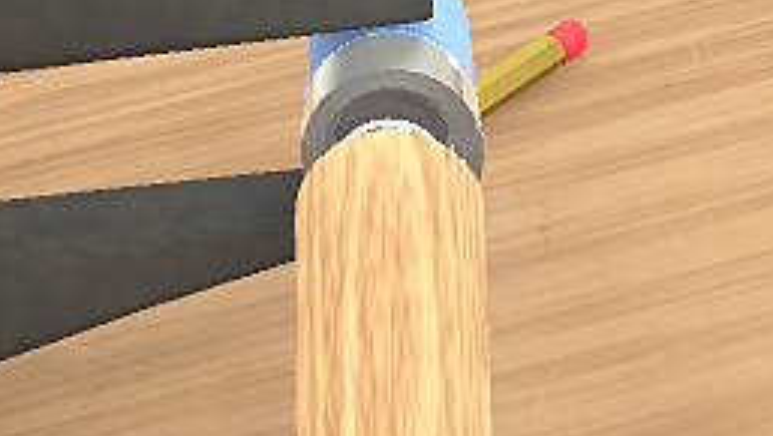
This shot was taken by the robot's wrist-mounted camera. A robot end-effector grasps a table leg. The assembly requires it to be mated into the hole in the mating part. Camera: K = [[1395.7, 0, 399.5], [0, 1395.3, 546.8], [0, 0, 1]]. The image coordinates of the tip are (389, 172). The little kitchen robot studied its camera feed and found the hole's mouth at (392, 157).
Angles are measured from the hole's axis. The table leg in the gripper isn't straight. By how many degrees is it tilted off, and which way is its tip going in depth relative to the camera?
2°, tip toward the camera
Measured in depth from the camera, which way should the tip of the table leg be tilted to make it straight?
Away from the camera
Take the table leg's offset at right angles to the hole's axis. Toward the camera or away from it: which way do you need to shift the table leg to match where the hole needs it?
Away
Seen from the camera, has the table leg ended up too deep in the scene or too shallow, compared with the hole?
Too shallow
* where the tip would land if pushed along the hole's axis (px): (388, 136)
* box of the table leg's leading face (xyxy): [333, 121, 443, 220]
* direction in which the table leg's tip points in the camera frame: [-0.02, -0.70, 0.71]
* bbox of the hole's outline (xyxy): [330, 99, 453, 213]
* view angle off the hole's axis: 27 degrees
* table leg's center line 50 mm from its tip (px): (393, 413)
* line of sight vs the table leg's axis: 29 degrees
